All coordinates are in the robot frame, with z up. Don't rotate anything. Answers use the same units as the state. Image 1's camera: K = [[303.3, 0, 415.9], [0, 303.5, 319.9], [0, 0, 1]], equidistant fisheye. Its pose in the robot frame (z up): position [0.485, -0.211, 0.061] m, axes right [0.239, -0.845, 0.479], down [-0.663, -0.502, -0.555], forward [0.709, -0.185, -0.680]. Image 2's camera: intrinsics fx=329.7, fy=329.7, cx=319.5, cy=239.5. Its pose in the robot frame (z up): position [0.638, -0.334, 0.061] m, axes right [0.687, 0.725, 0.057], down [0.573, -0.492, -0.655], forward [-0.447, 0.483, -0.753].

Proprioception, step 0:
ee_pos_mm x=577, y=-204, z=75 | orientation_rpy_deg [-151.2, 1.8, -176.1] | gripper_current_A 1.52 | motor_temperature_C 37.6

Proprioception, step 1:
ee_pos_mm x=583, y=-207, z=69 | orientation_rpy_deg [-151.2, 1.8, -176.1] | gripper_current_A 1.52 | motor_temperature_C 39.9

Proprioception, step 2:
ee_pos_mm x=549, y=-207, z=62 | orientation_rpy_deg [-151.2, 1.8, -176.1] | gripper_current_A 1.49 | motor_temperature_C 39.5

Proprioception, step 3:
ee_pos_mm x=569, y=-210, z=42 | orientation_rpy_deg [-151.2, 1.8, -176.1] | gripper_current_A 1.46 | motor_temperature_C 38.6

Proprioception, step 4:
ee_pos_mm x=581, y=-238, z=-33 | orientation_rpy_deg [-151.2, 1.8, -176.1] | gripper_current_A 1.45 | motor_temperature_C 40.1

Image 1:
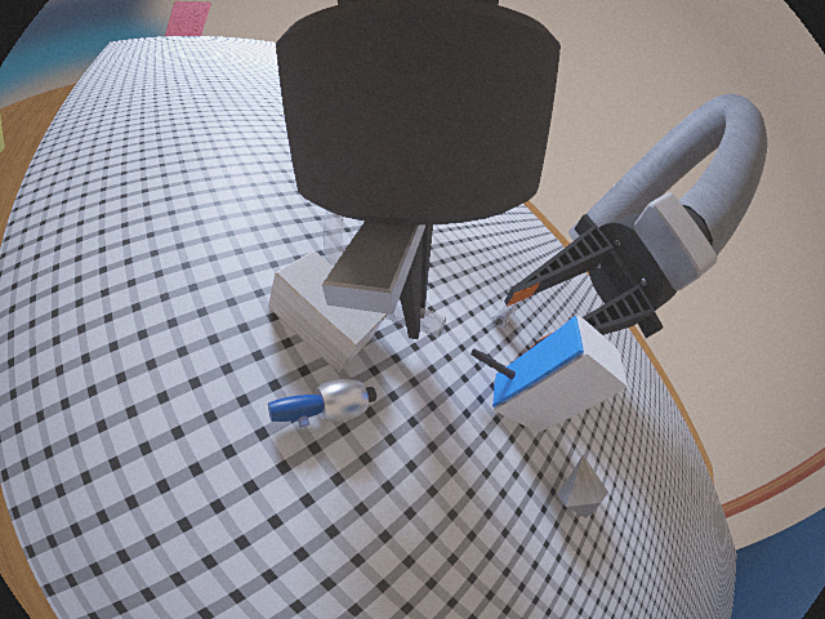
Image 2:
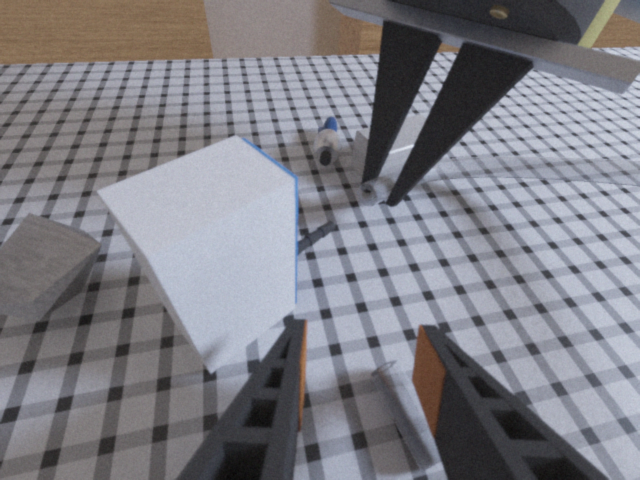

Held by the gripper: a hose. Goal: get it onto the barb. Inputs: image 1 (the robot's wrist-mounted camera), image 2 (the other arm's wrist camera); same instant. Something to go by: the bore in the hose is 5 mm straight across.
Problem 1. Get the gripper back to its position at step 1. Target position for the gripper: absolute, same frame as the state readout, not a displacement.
x=583, y=-207, z=69
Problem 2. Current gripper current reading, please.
1.45 A
